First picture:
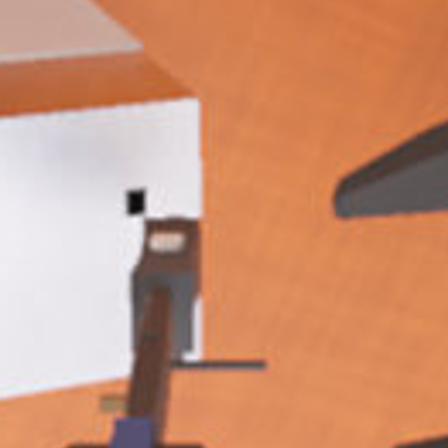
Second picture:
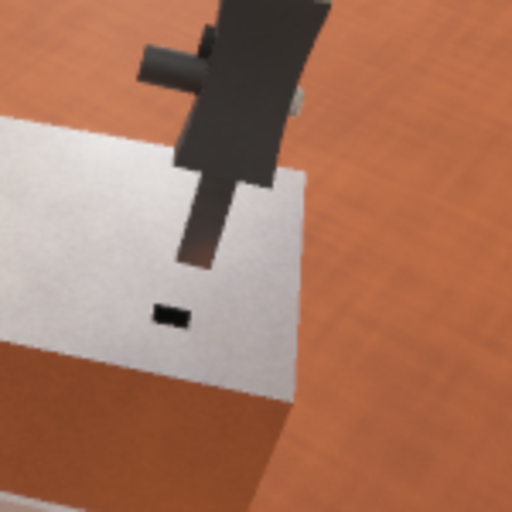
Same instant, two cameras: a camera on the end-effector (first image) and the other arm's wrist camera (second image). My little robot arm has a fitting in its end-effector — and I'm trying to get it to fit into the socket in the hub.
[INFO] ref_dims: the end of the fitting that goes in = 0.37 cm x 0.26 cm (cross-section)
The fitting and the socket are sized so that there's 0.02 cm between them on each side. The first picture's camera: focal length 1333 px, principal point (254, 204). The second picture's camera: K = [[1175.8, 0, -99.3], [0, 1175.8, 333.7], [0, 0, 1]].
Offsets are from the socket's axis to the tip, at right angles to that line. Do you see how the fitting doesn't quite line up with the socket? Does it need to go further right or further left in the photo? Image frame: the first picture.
It needs to go further left.

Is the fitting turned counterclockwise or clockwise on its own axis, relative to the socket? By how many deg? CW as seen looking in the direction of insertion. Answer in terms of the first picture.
Can't tell exactly from this view: somewhere between 12 degrees clockwise and 19 degrees counterclockwise. I'd look again from closer, or from another side.

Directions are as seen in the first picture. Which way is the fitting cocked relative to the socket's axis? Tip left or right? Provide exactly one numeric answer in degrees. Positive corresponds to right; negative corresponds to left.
+21

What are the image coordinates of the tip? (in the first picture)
(176, 226)

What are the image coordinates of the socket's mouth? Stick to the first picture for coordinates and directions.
(136, 202)

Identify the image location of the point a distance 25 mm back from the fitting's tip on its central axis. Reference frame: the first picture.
(164, 301)

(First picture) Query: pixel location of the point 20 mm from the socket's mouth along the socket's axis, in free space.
(182, 258)

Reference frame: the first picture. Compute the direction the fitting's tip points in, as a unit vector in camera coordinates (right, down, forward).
[0.00, -0.33, 0.95]

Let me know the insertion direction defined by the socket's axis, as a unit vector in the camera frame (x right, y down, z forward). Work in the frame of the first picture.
[-0.36, -0.35, 0.86]

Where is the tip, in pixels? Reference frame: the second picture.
(192, 261)

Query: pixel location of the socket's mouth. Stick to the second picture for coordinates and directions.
(171, 316)

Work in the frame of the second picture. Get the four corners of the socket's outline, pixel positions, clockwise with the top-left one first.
(155, 303), (190, 311), (188, 329), (152, 321)

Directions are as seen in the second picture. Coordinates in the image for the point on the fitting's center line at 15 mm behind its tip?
(234, 125)

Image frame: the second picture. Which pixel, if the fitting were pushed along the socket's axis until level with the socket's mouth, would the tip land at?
(172, 331)

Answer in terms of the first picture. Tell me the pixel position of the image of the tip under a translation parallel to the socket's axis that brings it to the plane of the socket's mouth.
(152, 198)
